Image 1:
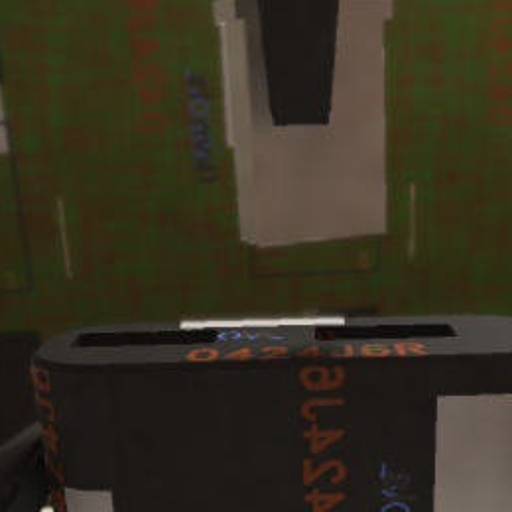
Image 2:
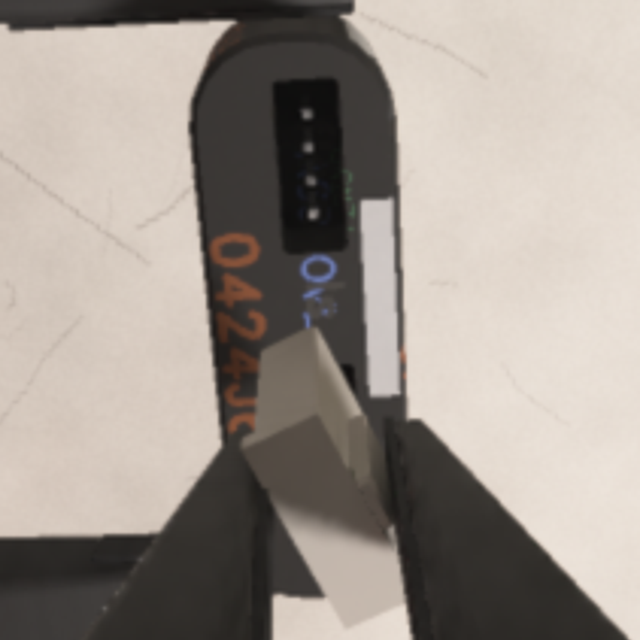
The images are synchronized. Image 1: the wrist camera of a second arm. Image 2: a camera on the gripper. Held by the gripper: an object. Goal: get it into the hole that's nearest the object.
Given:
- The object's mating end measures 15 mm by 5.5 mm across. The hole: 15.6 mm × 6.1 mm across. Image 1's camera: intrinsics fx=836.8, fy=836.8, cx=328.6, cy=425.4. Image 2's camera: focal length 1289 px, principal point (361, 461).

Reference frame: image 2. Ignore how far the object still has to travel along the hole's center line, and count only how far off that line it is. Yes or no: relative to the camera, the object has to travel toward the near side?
No
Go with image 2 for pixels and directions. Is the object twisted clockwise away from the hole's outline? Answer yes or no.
No
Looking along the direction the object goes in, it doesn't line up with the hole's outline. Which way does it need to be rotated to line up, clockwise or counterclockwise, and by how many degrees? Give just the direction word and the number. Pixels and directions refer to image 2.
clockwise 23
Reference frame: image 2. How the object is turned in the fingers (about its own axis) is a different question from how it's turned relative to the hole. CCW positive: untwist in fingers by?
-23°
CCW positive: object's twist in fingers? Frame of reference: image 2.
+23°
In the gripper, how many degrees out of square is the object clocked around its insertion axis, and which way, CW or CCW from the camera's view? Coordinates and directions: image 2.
23° CCW
